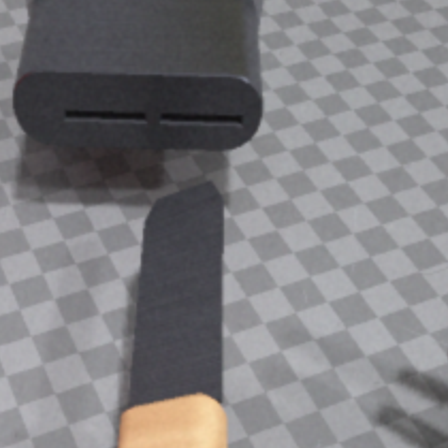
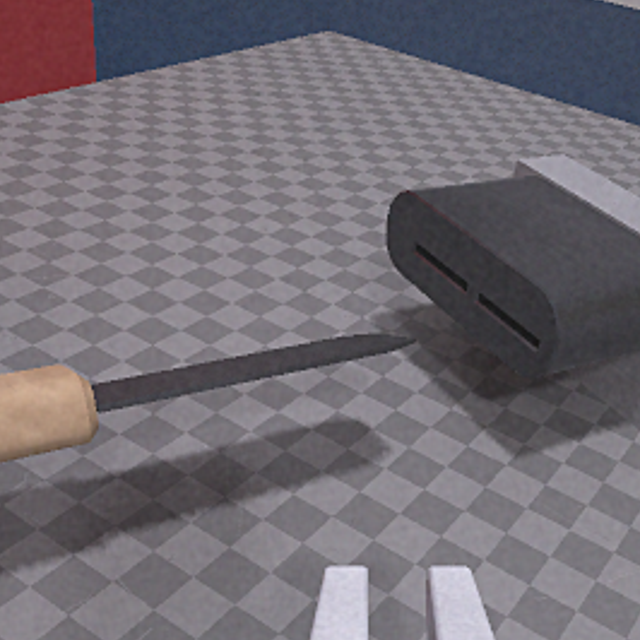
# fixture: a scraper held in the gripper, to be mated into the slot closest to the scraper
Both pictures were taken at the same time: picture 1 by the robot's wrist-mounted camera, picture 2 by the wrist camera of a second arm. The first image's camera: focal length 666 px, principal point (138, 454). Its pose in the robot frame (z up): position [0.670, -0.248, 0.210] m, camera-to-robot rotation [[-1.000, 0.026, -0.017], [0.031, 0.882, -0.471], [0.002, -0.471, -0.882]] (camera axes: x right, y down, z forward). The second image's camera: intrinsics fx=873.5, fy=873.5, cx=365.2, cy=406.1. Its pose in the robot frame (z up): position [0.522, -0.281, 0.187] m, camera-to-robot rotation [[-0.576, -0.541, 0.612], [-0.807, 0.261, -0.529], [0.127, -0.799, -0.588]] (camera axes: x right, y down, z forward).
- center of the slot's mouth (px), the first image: (201, 119)
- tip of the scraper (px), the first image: (183, 190)
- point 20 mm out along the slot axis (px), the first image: (201, 165)
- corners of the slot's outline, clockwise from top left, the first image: (161, 114), (242, 117), (241, 124), (161, 122)
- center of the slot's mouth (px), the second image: (505, 320)
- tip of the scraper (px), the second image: (396, 337)
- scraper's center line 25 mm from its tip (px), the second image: (301, 356)
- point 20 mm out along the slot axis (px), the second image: (440, 335)
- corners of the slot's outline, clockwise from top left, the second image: (477, 293), (538, 341), (535, 349), (475, 301)
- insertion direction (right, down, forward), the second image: [0.85, -0.22, 0.48]
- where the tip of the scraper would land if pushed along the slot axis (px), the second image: (492, 316)
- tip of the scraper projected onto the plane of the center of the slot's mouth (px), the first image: (185, 124)
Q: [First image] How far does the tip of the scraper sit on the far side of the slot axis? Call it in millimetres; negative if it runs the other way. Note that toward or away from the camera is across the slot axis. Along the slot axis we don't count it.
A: 1.3
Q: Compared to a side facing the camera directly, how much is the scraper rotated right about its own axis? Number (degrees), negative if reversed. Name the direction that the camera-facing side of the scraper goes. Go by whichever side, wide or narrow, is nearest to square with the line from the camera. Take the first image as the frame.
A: -25
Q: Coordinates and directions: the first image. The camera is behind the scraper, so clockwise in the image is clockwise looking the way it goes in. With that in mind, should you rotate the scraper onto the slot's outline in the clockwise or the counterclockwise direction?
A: Rotate it in the clockwise direction.
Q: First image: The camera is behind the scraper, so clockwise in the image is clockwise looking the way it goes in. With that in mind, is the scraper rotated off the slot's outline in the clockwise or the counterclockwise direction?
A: It's rotated off in the counterclockwise direction.
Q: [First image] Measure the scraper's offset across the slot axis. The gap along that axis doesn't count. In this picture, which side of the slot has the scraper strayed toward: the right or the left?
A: It has strayed toward the left.
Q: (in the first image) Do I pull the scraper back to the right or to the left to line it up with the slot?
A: right
